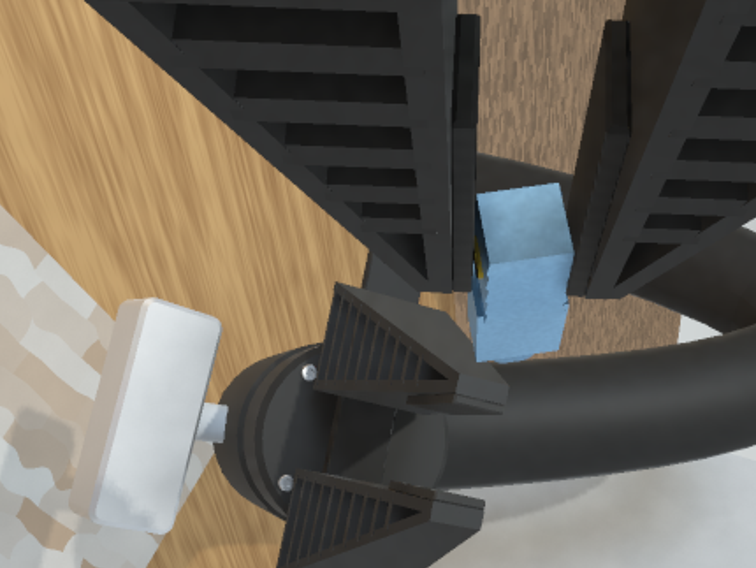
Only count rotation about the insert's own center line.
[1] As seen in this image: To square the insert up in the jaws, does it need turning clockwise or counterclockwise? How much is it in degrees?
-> clockwise, 11°

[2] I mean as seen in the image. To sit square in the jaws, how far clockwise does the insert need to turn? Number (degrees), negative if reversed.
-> 11

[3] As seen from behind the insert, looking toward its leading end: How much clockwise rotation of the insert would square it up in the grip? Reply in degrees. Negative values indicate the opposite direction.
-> 11

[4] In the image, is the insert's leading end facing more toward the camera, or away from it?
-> away
